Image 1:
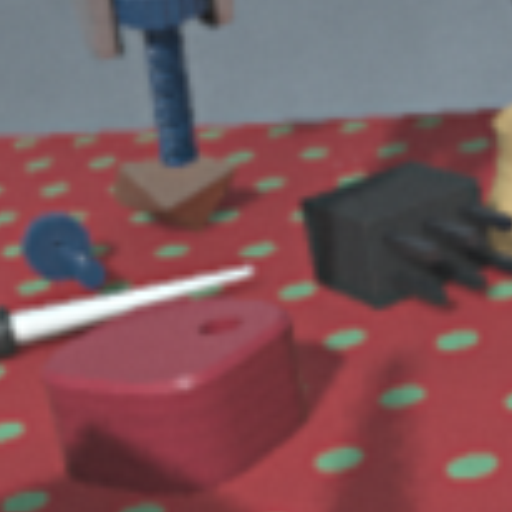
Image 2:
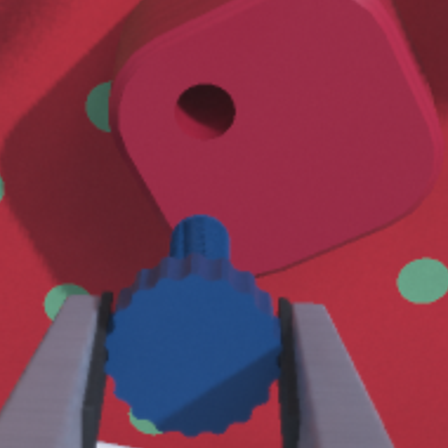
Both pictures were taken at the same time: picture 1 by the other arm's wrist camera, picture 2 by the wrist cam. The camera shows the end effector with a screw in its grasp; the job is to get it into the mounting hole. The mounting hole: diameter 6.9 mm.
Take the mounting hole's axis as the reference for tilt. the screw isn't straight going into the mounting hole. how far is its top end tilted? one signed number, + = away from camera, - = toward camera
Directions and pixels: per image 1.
-9°
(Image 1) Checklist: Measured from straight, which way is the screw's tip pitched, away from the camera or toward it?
The tip is pitched 9° away from the camera.
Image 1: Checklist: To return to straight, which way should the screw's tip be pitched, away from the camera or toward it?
The tip should be pitched 9° toward the camera.
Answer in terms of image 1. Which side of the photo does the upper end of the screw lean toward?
The right.
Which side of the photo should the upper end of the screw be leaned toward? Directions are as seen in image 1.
The left.
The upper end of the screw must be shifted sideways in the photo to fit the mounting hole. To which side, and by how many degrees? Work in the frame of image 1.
Left, 4°
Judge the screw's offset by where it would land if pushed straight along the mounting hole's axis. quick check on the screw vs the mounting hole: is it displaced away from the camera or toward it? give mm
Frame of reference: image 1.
away from the camera, 1.6 mm
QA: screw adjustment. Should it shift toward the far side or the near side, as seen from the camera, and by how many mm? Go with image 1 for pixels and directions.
Near side, 1.6 mm
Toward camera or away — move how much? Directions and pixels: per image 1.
1.6 mm toward the camera.
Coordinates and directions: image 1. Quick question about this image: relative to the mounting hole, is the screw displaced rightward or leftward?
It's displaced leftward.
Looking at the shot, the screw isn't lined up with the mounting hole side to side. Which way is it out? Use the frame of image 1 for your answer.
Left
